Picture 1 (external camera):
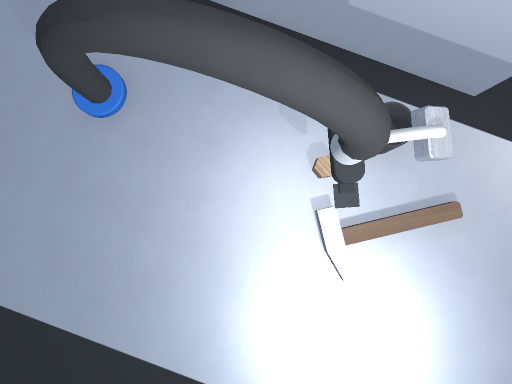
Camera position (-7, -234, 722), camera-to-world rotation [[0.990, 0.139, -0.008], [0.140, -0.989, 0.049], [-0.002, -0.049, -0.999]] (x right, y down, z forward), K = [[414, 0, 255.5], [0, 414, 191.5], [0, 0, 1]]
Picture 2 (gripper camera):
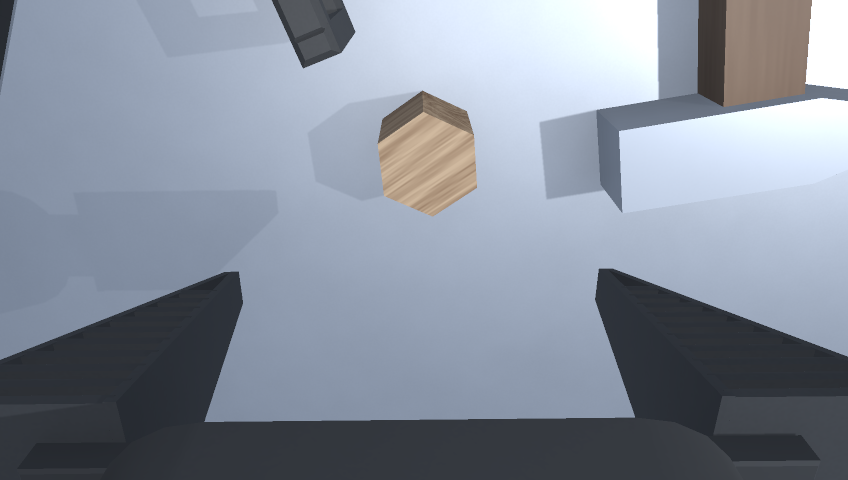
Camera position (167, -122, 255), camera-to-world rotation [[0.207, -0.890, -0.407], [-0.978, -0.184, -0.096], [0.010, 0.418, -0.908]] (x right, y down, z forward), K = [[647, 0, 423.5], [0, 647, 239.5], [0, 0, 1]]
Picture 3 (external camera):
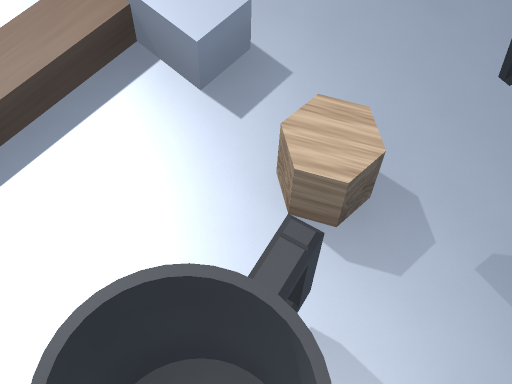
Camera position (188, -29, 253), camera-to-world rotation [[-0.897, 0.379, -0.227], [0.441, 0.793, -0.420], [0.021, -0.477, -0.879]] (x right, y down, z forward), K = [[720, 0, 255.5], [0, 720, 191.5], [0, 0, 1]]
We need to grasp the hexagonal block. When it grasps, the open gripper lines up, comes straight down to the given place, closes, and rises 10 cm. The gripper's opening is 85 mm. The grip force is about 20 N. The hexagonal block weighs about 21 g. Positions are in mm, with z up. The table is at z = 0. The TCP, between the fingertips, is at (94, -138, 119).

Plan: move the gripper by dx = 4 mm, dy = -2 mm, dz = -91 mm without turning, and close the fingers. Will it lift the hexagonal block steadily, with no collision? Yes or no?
Yes
